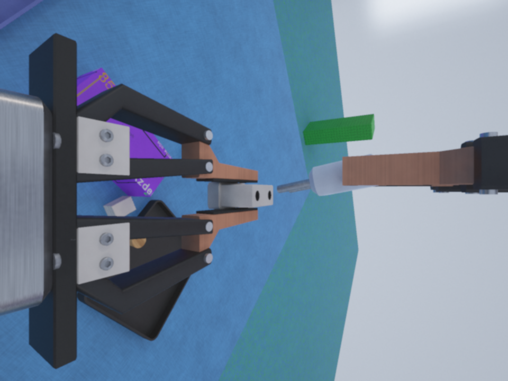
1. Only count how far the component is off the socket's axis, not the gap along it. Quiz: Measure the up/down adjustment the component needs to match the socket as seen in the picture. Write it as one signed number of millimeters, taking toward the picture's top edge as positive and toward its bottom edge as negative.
-4 mm

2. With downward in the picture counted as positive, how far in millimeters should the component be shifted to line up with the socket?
+4 mm

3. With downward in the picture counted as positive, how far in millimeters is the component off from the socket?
-4 mm

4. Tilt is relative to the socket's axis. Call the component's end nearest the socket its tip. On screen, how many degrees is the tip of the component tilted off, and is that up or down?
11°, down

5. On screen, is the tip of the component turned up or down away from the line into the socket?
down
